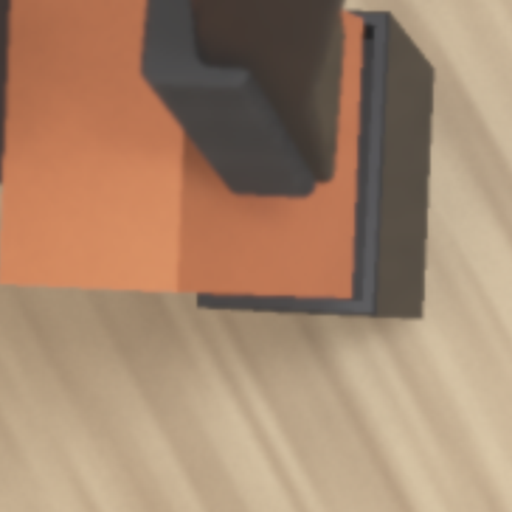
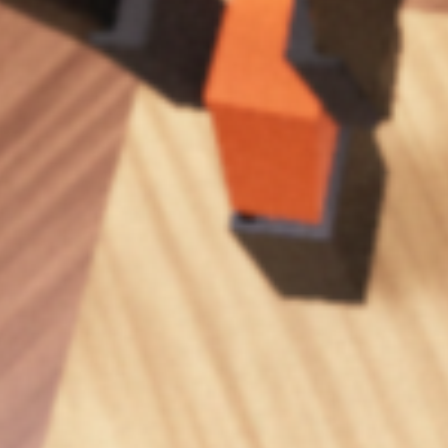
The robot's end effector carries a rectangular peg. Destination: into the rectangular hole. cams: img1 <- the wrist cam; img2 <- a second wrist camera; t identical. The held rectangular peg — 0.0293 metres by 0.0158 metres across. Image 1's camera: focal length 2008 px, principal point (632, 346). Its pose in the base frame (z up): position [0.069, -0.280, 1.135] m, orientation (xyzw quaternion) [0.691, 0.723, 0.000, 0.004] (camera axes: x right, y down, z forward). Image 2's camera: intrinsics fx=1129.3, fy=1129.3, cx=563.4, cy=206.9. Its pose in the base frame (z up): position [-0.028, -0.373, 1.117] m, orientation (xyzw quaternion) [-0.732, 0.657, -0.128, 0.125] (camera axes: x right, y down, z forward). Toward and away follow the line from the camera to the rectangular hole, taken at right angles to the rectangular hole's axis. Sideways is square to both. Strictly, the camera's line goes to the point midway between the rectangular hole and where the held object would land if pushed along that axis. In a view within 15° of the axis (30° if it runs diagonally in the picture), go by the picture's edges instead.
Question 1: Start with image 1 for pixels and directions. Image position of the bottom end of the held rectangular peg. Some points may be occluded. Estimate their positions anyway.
(285, 156)

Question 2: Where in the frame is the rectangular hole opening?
(292, 159)

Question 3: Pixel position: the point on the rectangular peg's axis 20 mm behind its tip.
(213, 139)

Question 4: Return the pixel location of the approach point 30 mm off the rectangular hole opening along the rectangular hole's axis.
(236, 131)

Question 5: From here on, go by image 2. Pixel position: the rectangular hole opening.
(294, 153)

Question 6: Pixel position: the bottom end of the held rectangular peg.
(290, 143)

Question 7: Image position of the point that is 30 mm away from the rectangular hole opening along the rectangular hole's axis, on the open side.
(258, 81)

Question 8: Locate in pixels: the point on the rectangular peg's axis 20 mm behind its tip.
(286, 97)

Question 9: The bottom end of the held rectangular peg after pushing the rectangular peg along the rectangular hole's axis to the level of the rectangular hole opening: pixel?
(294, 153)

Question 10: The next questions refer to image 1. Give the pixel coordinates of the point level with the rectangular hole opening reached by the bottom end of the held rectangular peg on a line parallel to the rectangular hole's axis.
(292, 160)

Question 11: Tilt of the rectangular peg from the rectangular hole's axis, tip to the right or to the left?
Right

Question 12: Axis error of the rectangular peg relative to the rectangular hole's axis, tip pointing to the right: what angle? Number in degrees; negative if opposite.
10

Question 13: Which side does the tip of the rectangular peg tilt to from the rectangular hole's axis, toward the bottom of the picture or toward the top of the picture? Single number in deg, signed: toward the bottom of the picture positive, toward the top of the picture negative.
0

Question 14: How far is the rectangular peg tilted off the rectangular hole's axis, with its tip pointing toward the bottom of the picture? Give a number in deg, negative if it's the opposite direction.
0

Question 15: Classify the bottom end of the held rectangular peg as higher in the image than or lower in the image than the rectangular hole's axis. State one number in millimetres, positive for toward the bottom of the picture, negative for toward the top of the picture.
0.0

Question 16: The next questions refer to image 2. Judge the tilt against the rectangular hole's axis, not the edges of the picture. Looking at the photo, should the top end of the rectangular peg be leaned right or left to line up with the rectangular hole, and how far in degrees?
Left, 9°
